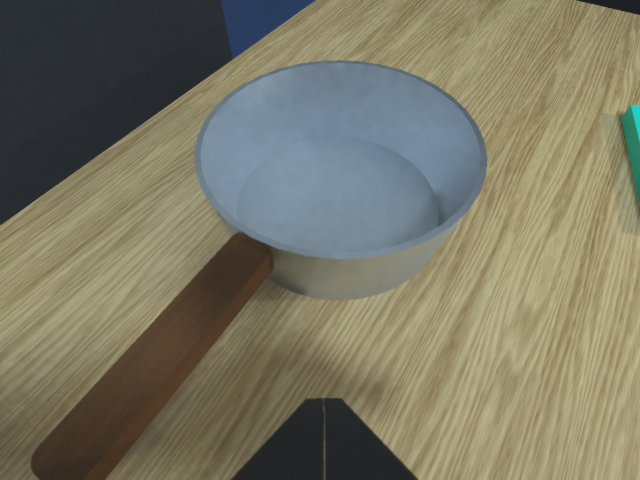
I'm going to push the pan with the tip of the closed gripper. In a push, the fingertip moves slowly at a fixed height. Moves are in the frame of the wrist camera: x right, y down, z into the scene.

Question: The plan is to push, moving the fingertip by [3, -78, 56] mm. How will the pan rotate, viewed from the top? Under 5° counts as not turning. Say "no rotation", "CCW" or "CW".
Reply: no rotation

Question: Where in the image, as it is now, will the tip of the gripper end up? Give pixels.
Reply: [328, 214]

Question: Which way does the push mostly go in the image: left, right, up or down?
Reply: up

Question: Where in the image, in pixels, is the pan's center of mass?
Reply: [332, 191]

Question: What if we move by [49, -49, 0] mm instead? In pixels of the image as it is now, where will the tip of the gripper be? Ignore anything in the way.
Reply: [451, 281]
